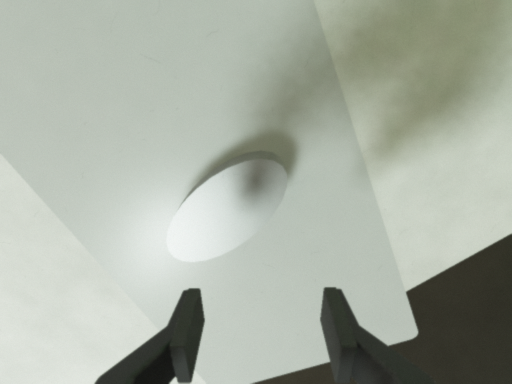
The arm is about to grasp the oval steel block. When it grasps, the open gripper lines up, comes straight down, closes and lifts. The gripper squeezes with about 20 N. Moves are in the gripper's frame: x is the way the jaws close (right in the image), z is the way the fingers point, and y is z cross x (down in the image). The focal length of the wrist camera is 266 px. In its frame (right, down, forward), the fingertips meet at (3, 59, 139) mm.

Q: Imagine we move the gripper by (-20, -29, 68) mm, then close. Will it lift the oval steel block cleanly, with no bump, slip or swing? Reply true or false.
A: false

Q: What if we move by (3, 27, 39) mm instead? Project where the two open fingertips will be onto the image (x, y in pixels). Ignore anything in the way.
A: (222, 288) and (310, 287)

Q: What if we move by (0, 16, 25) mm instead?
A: (213, 291) and (310, 290)

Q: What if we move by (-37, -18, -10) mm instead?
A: (116, 294) and (249, 293)

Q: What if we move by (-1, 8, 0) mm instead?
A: (202, 316) and (318, 315)

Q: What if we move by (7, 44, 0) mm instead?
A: (221, 358) and (326, 358)

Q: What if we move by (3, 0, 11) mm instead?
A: (212, 288) and (322, 287)

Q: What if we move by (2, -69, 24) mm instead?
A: (201, 164) and (325, 162)
